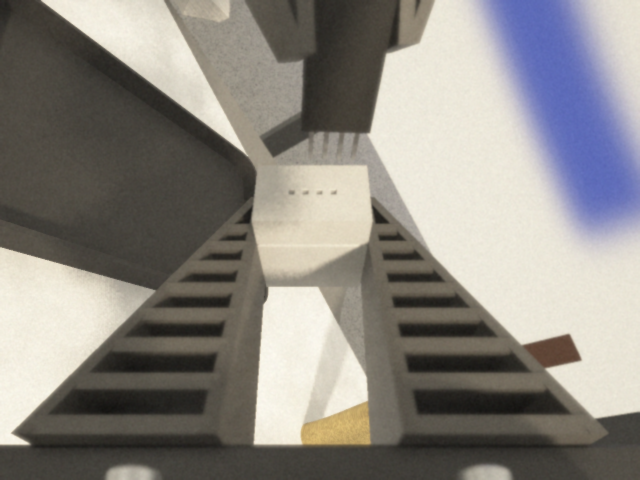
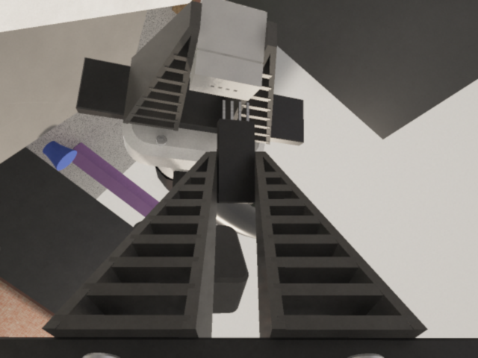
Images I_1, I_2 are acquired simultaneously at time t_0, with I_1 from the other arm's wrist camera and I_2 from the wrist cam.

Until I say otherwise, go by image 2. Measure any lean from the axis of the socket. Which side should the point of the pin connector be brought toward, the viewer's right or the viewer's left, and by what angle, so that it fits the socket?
The viewer's right, 4.5°
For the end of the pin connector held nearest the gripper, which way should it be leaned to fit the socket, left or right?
left
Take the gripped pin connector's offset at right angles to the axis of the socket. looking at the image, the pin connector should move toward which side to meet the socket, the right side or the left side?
the left side
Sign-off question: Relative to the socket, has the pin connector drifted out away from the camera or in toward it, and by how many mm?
In toward the camera, 2.7 mm
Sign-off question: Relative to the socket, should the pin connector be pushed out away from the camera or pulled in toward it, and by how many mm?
Out away from the camera, 2.7 mm
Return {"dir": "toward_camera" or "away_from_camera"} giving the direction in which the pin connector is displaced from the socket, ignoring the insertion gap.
{"dir": "toward_camera"}
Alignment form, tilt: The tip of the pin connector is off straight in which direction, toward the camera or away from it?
The tip is off straight by 3.6° away from the camera.
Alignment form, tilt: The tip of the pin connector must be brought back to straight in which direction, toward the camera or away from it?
The tip must be brought back 3.6° toward the camera.
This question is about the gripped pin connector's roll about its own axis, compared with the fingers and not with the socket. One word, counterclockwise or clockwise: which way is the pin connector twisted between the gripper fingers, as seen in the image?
clockwise
